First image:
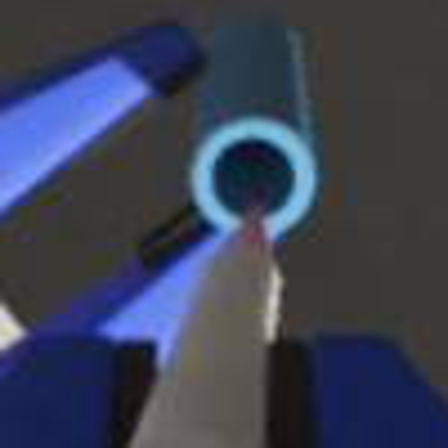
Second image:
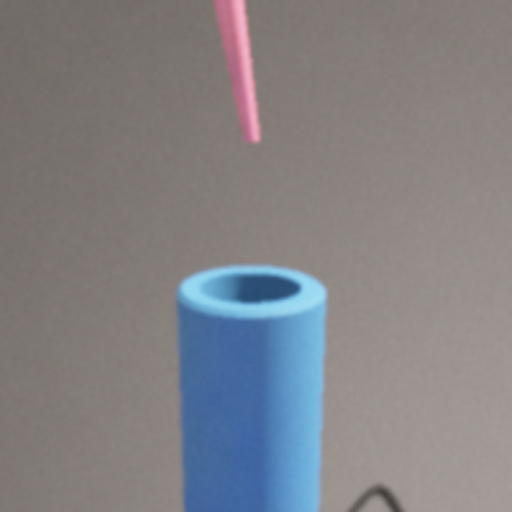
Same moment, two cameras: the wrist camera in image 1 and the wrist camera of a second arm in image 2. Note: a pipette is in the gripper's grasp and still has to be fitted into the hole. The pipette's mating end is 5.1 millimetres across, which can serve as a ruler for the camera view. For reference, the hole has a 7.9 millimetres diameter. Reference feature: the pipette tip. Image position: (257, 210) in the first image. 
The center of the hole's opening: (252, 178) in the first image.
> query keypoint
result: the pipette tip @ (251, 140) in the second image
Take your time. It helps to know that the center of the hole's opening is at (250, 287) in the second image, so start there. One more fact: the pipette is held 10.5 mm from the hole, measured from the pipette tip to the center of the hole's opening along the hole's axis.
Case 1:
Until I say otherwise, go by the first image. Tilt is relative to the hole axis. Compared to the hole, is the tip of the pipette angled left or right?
Right.
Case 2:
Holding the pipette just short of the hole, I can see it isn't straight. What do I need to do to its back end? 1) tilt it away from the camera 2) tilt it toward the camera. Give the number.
1
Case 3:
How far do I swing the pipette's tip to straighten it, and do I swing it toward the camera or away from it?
11°, toward the camera
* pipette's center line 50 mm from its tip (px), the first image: (236, 292)
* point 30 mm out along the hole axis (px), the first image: (255, 285)
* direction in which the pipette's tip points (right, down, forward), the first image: [0.05, -0.18, 0.98]
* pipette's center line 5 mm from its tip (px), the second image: (239, 65)
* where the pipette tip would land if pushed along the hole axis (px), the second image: (251, 286)
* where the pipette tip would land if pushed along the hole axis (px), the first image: (255, 177)
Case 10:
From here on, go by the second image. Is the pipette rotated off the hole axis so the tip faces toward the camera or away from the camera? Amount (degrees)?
toward, 5°
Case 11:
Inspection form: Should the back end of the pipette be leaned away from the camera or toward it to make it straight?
The back end should be leaned 5° toward the camera.
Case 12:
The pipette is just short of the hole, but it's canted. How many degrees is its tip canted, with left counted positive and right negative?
-10°
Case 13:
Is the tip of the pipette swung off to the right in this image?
Yes.
